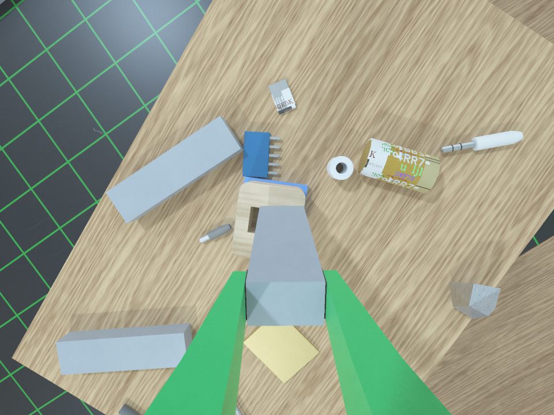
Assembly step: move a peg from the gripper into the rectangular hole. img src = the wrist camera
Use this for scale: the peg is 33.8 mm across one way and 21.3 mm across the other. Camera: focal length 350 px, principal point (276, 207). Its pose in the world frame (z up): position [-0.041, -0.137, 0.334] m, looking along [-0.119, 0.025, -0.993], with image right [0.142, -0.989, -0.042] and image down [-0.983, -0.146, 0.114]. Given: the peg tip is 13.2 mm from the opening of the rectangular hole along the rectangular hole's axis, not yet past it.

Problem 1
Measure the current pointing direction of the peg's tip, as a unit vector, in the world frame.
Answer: [0.14, 0.06, -0.99]

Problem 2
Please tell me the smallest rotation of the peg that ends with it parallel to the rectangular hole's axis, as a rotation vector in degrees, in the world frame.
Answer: [-4, 8, 0]

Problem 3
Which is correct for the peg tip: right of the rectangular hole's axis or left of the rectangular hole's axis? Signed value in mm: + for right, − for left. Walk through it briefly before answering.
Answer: Tip at (281, 218), rectangular hole at (269, 222)
Gap along the axis ≈ 13.2 mm
Pushed straight in, it lands at (282, 216)
Its miss has a component of 12.5 px right
Scale that way ≈ 1.22 px/mm
Offset = 12.5 / 1.22 = 10.2 mm
Final answer: 10.2

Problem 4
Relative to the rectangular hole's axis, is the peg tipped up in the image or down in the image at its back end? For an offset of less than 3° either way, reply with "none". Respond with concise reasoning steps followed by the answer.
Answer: Tip at (281, 218)
50 mm back along its center line: (282, 241)
If it were straight, that would be at (279, 230)
The difference has a component of 11.4 px down in the image
At about 1.53 px/mm, that's 11.4 / 1.53 = 7.5 mm
Its back end leans asin(7.5 / 50) = 9° that way, so its tip points up in the image
Final answer: Down

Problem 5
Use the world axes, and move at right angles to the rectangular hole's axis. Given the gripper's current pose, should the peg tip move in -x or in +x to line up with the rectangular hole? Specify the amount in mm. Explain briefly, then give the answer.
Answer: Move right ≈ -10.3 mm, along [0.14, -0.99, 0.00]
Move down in the image ≈ 4.9 mm, along [-0.99, -0.14, 0.00]
x: -10.3 × 0.14 + 4.9 × -0.99 = -6.3 mm
Final answer: -x, 6.3 mm

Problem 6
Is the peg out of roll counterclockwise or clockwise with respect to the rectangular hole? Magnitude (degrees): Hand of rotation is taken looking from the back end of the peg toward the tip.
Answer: Counterclockwise, 8°

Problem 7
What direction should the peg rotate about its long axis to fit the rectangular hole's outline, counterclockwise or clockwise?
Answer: Clockwise

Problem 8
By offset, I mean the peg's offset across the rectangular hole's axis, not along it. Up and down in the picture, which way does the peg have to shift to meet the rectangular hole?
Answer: Down

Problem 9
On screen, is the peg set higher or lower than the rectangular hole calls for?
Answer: higher

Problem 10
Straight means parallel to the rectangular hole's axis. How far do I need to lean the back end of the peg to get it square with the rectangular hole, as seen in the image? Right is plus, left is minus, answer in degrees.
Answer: -2°

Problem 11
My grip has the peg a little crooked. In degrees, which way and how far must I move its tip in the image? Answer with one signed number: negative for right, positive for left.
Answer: -2°
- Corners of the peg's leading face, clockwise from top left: (259, 205), (303, 205), (303, 231), (260, 231)
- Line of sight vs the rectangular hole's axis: 10°
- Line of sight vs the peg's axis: 17°
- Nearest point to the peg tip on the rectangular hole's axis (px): (268, 225)
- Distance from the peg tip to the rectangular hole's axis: 11.4 mm
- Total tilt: 9°
